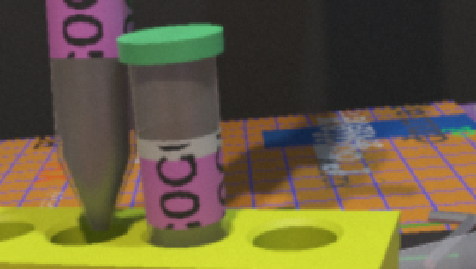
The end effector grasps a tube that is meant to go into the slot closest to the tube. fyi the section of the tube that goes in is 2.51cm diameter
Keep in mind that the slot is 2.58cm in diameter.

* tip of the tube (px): [100, 228]
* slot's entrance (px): [88, 230]
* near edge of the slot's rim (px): [90, 242]

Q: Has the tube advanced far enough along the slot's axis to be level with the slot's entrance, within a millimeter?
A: yes
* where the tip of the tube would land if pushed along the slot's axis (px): [101, 230]
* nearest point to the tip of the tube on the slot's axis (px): [88, 228]

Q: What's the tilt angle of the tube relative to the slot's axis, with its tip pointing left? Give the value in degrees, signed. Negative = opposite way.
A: 5

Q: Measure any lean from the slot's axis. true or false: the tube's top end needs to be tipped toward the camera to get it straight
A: true

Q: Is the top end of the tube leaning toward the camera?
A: No

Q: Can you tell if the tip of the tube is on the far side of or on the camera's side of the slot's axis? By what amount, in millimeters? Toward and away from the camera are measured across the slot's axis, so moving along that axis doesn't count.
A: camera's side, 2.3 mm
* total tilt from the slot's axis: 8°
